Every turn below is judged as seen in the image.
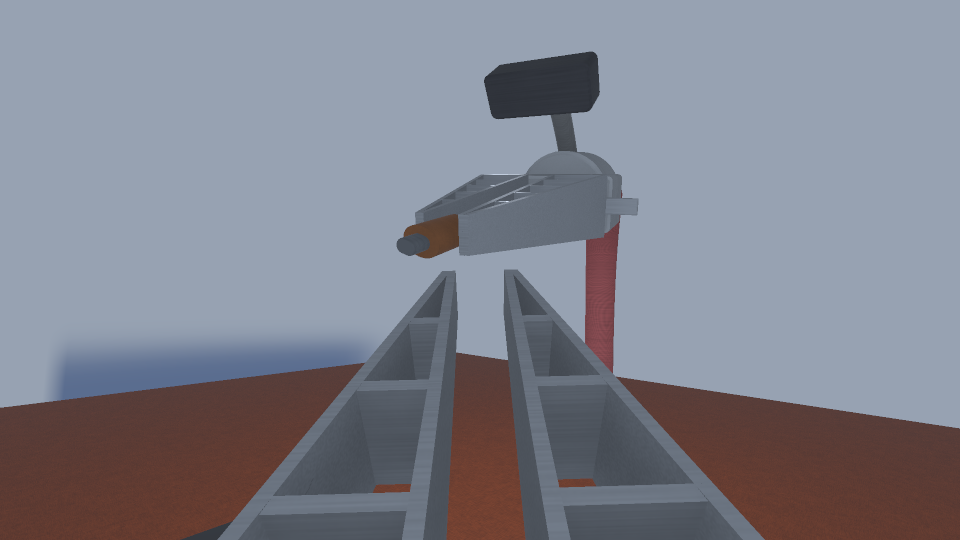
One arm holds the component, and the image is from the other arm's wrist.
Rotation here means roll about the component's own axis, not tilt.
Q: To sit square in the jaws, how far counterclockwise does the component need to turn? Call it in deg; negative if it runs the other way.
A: 18

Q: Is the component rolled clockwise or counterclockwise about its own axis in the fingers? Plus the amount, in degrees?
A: Clockwise, 18°
